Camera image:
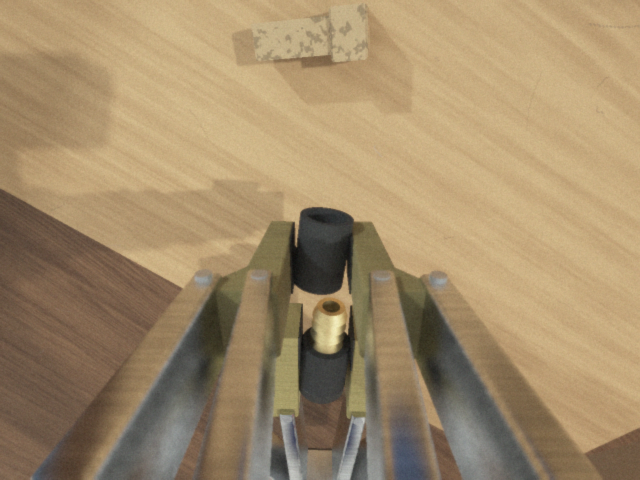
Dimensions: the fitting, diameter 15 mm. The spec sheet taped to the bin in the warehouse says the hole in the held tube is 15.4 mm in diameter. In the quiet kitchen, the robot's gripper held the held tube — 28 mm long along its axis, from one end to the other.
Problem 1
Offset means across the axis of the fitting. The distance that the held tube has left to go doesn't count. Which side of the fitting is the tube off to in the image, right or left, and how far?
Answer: Left, 7 mm

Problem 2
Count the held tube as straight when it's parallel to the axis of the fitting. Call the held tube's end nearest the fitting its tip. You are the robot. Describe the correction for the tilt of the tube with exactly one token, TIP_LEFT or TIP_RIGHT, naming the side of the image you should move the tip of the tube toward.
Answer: TIP_RIGHT

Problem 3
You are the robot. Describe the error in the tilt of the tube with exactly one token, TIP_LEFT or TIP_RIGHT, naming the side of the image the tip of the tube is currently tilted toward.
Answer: TIP_LEFT

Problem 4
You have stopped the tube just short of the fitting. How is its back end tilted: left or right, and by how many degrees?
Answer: Right, 1.8°

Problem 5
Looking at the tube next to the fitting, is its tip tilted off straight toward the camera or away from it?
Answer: Its tip is tilted off toward the camera.
